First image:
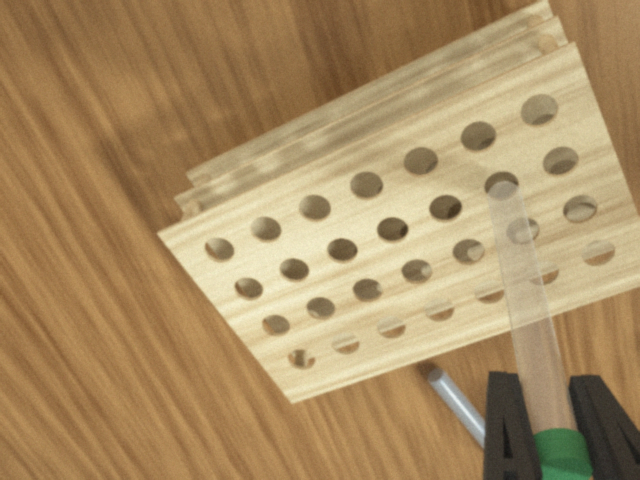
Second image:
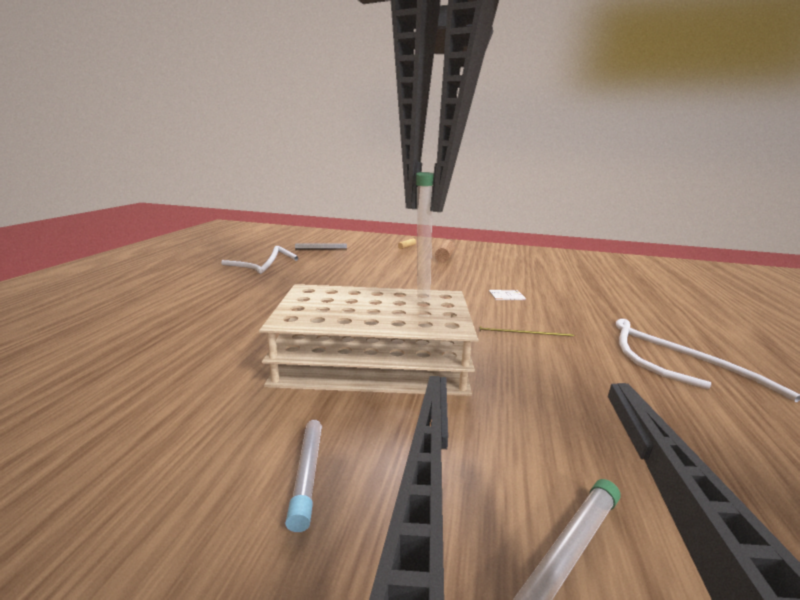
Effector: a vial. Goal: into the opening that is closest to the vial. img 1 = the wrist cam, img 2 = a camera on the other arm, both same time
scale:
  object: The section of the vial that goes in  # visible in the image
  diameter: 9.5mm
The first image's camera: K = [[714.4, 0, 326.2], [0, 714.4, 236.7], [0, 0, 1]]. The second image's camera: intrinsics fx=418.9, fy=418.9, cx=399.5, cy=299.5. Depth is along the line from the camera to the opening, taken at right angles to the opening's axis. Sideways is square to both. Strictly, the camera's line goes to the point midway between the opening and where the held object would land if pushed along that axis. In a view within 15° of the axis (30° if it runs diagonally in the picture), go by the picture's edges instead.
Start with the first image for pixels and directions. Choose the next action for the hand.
Swing the vial's rear end 6.8° to the near side, pivoting on its tip. Then slide it straight in.
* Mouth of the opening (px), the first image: (501, 186)
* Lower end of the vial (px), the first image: (503, 193)
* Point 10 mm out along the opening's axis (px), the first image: (506, 204)
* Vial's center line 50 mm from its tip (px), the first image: (531, 324)
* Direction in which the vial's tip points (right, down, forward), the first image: [0.06, -0.66, 0.75]
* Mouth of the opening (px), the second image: (423, 304)
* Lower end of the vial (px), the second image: (423, 298)
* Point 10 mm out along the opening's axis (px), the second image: (424, 291)
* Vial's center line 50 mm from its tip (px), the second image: (424, 232)
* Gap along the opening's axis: 4.3 mm
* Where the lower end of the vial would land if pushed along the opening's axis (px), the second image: (423, 304)
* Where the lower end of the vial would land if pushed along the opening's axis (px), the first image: (501, 185)
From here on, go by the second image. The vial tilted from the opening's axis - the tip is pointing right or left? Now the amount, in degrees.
Right, 2.6°
